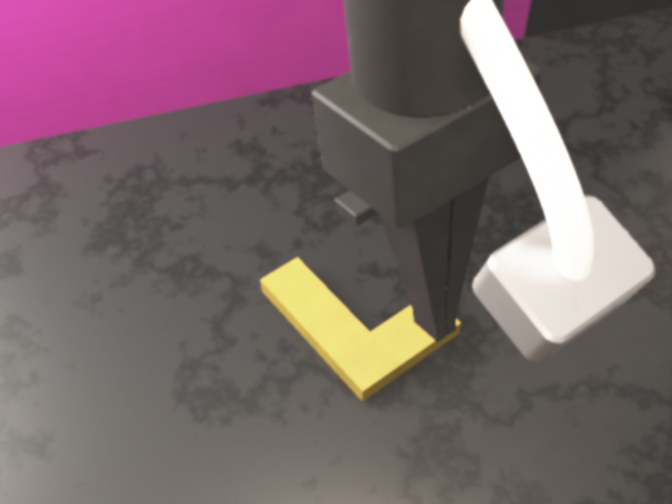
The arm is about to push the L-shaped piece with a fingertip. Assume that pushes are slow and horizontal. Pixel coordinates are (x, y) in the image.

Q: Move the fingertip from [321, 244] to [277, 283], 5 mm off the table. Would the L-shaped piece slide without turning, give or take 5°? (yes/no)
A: no
